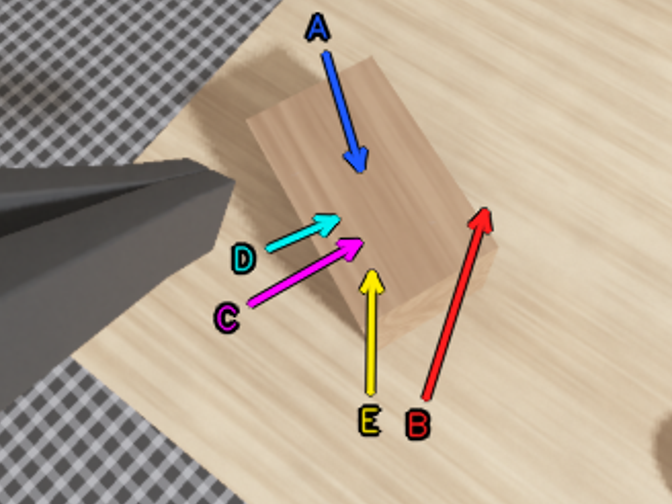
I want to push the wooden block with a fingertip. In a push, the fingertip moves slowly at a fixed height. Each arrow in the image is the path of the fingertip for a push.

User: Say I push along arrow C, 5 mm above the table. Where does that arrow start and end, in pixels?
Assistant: From [251, 303] to [358, 242]

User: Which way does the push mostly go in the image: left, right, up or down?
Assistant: right

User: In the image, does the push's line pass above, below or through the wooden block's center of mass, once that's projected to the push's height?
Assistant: Through it

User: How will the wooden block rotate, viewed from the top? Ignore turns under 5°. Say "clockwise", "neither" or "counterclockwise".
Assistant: neither
